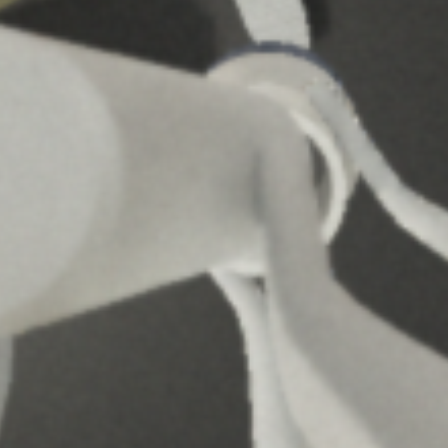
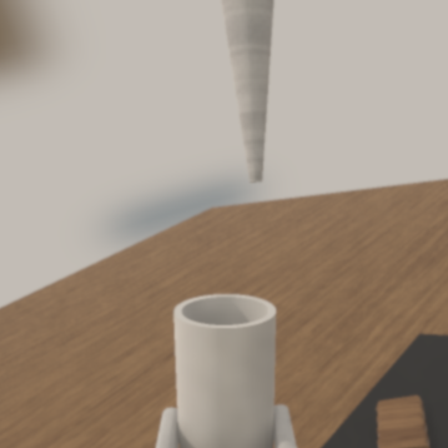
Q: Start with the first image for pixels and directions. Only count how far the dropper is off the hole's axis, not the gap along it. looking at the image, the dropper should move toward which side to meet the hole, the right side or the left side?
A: the left side

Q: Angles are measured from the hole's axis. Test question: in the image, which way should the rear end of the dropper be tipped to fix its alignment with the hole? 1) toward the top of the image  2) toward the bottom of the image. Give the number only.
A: 2

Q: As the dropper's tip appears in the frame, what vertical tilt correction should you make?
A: Tip tilted up

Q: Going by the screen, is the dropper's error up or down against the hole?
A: The error is up on the screen.

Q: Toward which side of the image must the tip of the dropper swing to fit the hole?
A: Left
